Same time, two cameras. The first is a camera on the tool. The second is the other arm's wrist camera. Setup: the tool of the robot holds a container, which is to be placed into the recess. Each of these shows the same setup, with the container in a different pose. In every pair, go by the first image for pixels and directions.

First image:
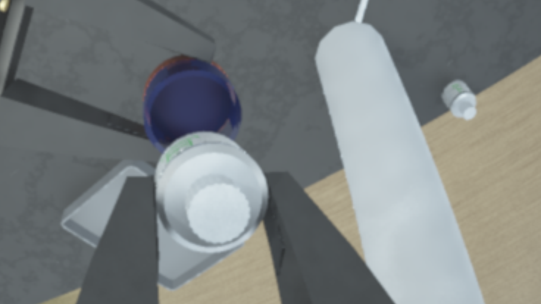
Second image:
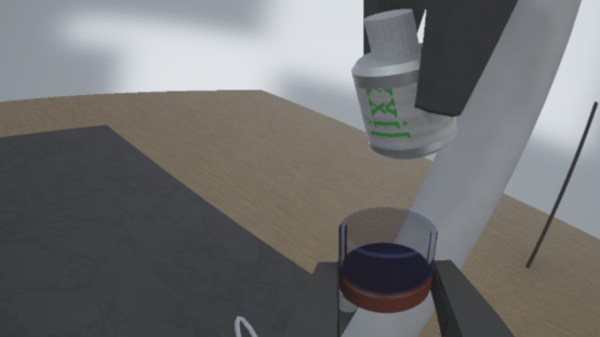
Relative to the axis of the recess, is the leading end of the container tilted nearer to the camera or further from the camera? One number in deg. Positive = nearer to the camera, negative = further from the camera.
-14.5
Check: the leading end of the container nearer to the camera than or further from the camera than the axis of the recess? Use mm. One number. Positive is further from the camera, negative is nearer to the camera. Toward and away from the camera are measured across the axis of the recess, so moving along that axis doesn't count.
+7.6
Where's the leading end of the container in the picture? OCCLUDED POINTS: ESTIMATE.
(202, 178)
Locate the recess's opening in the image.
(193, 117)

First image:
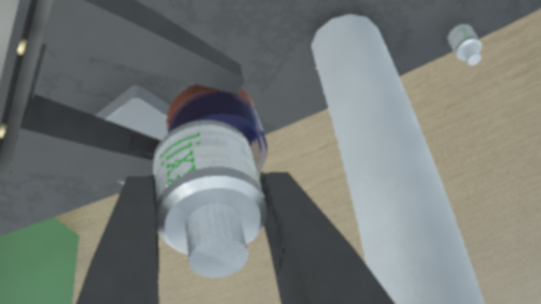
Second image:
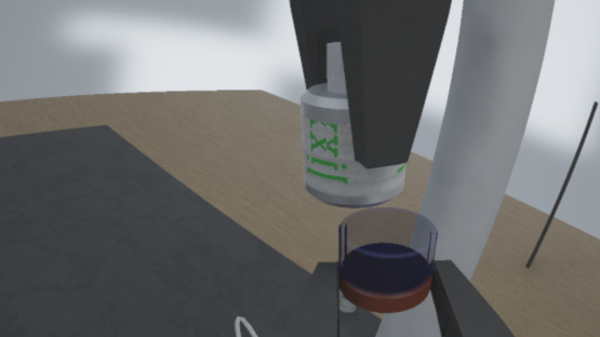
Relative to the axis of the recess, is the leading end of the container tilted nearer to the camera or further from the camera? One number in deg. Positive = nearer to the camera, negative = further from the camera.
0.0
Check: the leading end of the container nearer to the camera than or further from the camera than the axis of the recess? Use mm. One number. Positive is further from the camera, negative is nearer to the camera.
-17.8
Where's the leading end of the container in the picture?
(201, 157)
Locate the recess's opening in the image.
(219, 155)

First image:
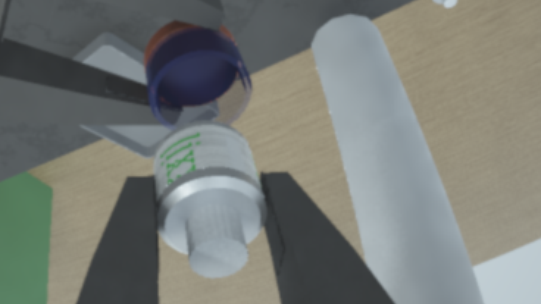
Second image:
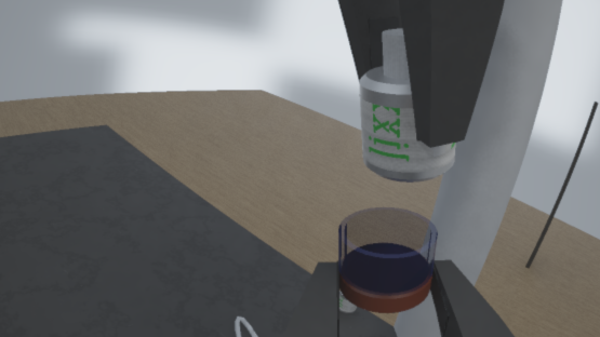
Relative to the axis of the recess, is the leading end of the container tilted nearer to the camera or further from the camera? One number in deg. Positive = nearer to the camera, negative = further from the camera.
-5.7
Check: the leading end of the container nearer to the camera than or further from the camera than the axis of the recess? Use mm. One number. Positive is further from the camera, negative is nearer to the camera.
+3.1
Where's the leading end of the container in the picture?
(201, 157)
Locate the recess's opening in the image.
(201, 95)
